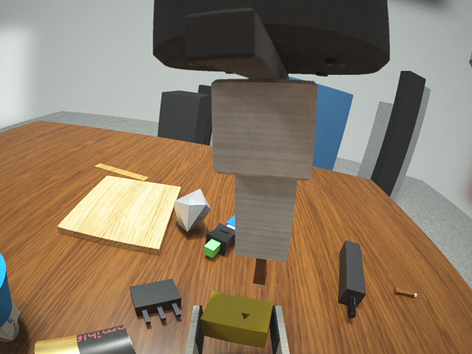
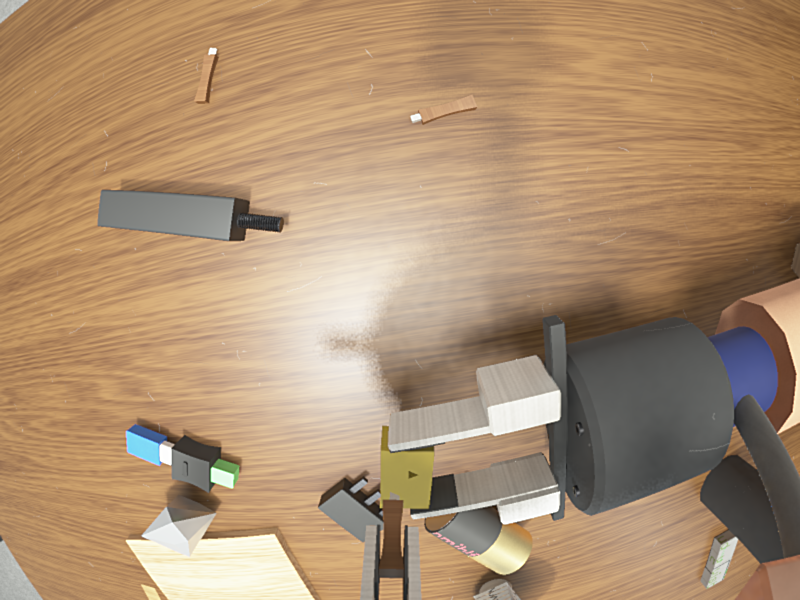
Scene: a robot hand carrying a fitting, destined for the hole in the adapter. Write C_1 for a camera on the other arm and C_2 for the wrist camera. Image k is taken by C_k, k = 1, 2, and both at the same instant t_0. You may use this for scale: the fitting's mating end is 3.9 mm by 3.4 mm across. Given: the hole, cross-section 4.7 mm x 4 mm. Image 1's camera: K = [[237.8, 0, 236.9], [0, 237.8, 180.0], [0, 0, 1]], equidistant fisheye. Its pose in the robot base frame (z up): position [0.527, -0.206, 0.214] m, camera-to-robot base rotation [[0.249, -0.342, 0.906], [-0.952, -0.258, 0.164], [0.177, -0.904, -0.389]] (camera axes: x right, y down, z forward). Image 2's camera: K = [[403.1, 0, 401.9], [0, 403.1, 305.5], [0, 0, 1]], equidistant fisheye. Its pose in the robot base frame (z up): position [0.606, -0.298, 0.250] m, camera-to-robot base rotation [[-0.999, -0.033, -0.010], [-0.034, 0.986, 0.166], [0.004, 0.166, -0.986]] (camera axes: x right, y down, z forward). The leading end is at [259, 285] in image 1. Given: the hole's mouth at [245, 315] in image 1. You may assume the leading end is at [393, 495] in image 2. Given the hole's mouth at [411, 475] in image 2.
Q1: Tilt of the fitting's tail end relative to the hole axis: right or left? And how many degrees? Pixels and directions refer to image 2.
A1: 0 degrees
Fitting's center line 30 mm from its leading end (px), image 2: [391, 564]
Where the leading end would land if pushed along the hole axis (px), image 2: [393, 466]
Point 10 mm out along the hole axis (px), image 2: [412, 493]
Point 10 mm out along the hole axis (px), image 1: [245, 302]
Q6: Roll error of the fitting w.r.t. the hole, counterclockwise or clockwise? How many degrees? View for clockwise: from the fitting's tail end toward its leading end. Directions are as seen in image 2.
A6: Can't tell exactly from this view: somewhere between 6 degrees clockwise and 23 degrees counterclockwise. A closer look or another angle would help.
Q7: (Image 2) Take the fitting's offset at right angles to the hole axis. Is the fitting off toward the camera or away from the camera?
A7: toward the camera
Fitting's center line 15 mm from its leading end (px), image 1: [261, 261]
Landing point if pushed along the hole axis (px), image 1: [257, 306]
